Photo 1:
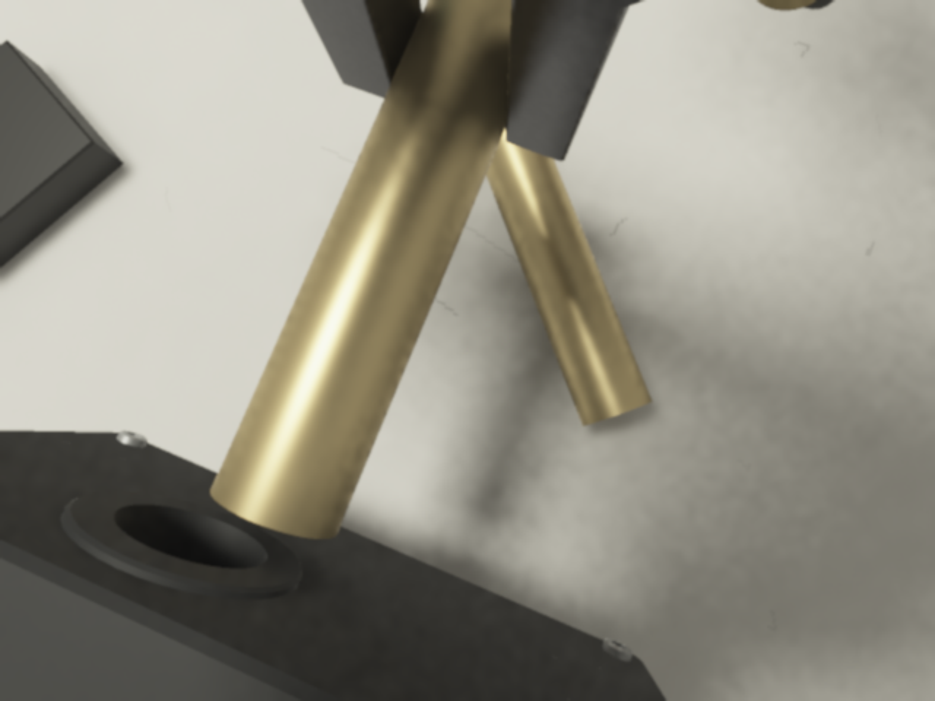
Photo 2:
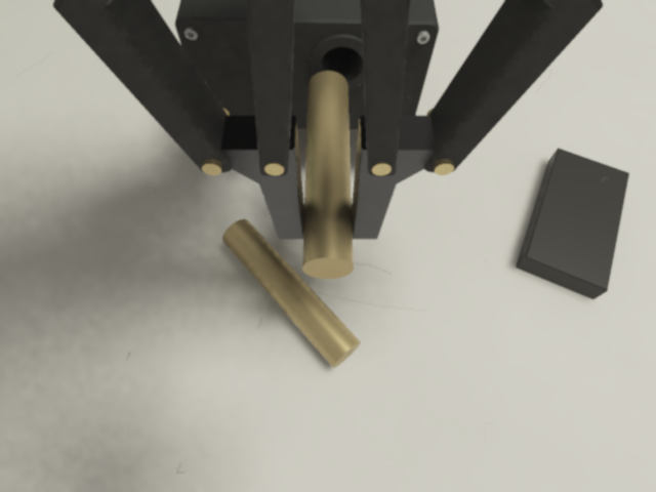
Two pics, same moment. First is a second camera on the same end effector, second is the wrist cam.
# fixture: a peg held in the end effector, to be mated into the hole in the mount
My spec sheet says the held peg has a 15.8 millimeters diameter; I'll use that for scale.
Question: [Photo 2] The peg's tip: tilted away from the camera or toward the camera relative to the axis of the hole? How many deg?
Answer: 0.0 deg
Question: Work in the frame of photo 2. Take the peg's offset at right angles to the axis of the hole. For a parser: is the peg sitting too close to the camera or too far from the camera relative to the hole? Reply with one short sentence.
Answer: It is too far from the camera.
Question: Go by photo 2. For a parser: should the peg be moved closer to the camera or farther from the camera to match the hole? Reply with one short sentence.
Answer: It should be moved closer to the camera.
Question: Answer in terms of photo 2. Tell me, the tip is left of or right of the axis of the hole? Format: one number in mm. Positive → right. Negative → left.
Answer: -5
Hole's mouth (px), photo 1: (194, 534)
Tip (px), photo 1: (275, 511)
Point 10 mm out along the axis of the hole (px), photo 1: (232, 448)
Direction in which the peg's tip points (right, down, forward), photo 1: [-0.37, 0.92, -0.11]
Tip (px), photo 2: (327, 87)
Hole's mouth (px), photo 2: (341, 65)
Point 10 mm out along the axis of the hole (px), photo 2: (342, 83)
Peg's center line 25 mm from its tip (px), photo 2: (327, 135)
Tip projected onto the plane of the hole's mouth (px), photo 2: (327, 80)
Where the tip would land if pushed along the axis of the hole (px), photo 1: (262, 542)
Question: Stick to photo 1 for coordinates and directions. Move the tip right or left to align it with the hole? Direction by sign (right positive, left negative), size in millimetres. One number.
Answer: -7
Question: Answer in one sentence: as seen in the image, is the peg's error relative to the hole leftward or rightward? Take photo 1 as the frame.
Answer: Its error is rightward.
